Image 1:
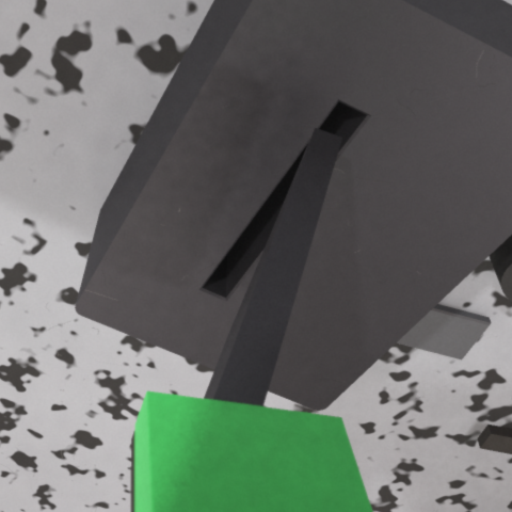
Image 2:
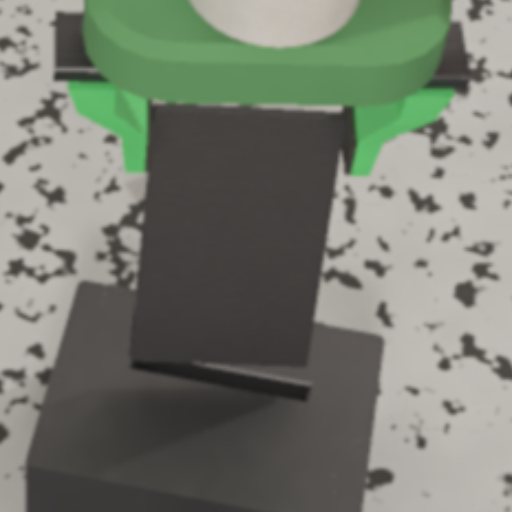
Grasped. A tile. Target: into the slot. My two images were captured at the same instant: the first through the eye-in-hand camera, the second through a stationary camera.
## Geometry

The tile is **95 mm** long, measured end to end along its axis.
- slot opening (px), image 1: (276, 212)
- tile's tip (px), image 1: (279, 246)
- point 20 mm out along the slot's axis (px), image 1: (278, 270)
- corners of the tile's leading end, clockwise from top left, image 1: (315, 127), (342, 137), (250, 342), (228, 333)
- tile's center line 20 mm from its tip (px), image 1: (260, 300)
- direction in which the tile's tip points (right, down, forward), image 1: [0.35, -0.52, 0.78]
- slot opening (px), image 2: (220, 376)
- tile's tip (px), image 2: (218, 359)
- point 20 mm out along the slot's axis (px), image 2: (224, 338)
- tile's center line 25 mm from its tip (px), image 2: (226, 297)
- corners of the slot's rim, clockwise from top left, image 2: (134, 351), (309, 384), (307, 401), (130, 367)
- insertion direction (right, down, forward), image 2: [-0.07, 0.73, 0.68]
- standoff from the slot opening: 10.3 mm
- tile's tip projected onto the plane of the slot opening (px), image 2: (215, 378)
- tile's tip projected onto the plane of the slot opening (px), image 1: (277, 217)

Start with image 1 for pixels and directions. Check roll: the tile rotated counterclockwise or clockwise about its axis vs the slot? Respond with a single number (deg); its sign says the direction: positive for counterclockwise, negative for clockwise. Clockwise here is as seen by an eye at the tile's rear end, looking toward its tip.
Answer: 13

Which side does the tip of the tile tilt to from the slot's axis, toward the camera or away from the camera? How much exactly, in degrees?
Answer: away, 7°

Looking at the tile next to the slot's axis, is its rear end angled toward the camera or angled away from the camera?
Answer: toward

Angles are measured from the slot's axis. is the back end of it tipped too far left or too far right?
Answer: left

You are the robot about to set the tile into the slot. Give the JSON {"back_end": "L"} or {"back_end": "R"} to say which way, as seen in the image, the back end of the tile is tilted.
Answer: {"back_end": "L"}

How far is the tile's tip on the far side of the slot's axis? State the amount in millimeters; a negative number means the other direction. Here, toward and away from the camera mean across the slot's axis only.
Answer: 1.7

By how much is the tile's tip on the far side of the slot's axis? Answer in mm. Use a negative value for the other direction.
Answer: 1.7
